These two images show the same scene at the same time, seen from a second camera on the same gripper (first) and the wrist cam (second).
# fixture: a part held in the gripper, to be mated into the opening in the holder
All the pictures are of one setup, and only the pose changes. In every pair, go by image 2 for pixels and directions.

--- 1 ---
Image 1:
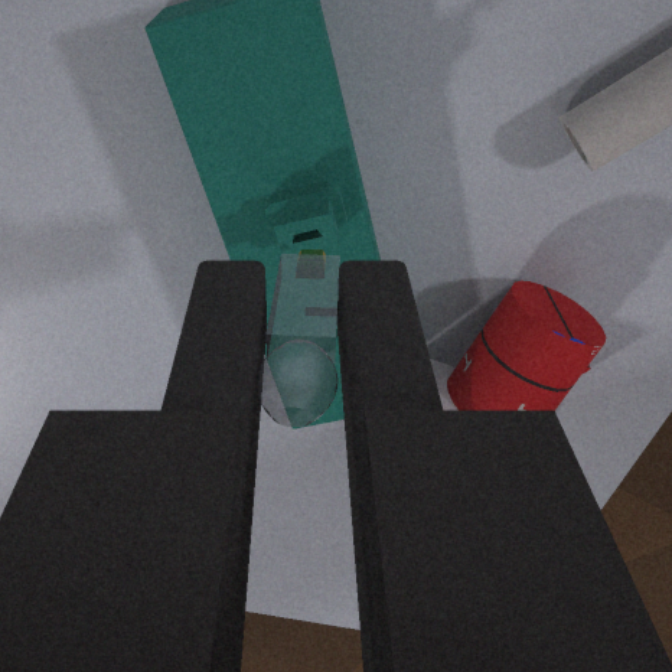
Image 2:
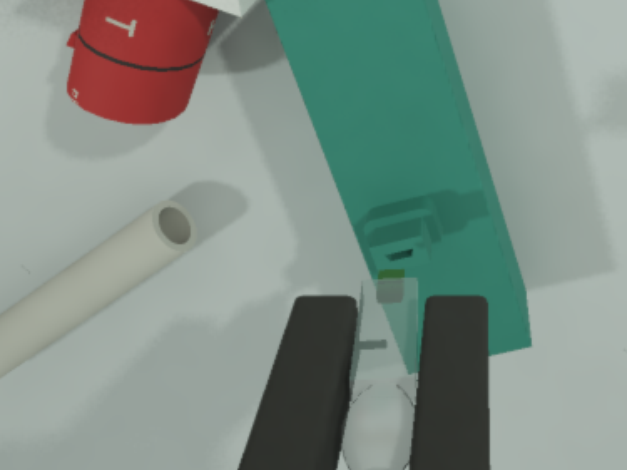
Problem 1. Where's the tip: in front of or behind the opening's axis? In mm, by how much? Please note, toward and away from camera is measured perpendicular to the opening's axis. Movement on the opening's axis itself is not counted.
0 mm
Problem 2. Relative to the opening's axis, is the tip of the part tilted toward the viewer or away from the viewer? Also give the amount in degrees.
away, 2 degrees
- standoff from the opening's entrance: 5 mm

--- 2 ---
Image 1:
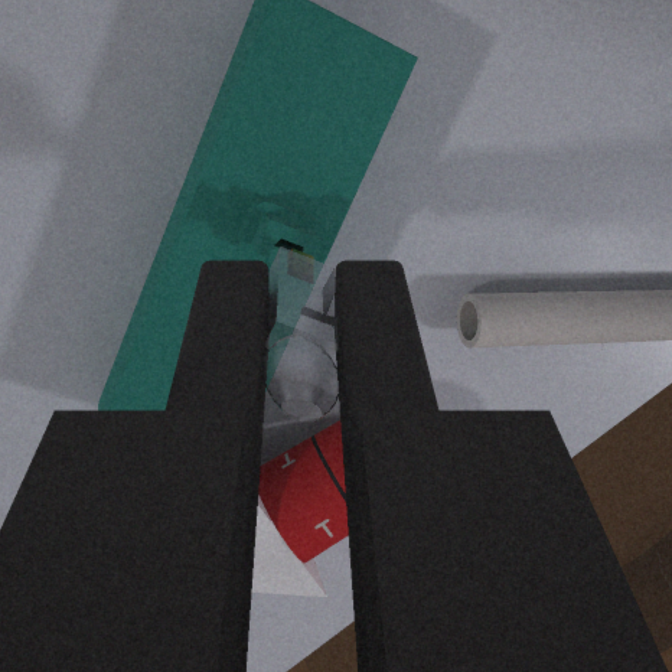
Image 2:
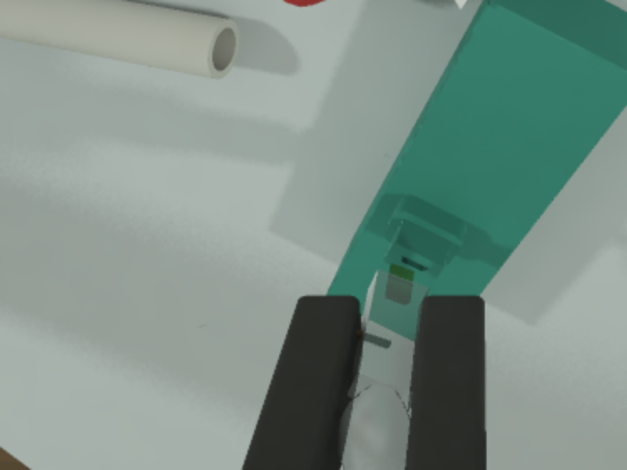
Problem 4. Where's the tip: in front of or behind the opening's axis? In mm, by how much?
0 mm
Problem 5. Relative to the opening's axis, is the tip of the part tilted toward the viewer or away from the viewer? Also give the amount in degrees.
away, 15 degrees
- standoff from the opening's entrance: 2 mm
